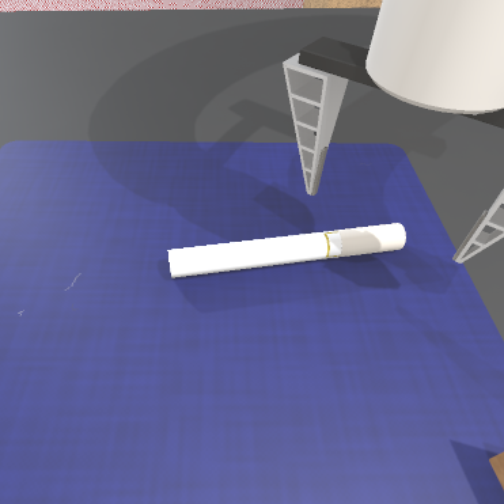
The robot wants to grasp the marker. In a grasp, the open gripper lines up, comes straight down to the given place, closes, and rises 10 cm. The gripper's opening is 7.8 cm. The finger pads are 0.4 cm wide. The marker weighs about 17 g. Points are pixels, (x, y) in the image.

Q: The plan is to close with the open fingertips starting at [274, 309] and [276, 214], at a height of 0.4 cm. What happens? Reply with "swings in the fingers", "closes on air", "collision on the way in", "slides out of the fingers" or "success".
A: success
